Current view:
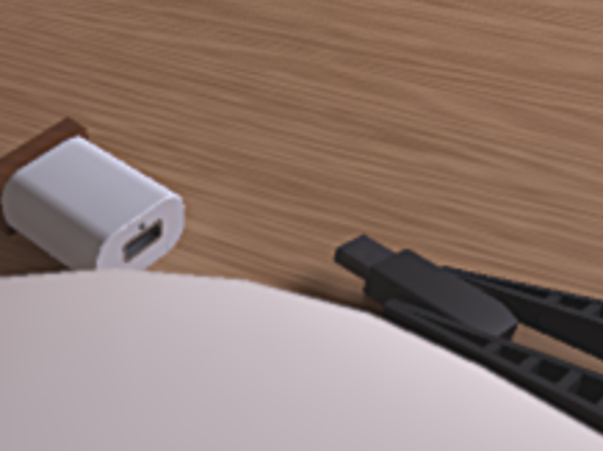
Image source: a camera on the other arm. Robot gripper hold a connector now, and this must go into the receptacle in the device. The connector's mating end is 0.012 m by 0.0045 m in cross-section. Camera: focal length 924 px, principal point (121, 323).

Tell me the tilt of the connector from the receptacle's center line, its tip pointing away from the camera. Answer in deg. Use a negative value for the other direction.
+2

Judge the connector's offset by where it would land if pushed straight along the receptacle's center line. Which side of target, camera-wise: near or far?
Far.

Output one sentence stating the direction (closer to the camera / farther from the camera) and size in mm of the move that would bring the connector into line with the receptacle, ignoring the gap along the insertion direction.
Move it 23.5 mm closer to the camera.

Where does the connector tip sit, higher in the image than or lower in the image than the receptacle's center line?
higher

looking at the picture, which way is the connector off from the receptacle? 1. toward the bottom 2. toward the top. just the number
2

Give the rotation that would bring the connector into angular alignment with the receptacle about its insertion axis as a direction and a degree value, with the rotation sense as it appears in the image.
anticlockwise 14 deg

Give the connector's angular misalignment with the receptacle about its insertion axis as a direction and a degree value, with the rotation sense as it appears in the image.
clockwise 14 deg

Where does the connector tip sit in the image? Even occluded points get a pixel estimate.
(348, 247)

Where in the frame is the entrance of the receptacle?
(143, 240)

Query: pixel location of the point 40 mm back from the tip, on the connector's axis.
(478, 327)

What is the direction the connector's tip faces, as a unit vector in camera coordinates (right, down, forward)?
[-0.65, -0.53, 0.55]

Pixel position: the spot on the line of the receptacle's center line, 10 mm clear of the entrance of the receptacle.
(169, 258)

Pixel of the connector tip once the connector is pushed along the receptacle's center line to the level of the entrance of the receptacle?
(231, 181)

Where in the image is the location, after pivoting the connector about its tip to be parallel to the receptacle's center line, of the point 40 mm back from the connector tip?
(482, 323)
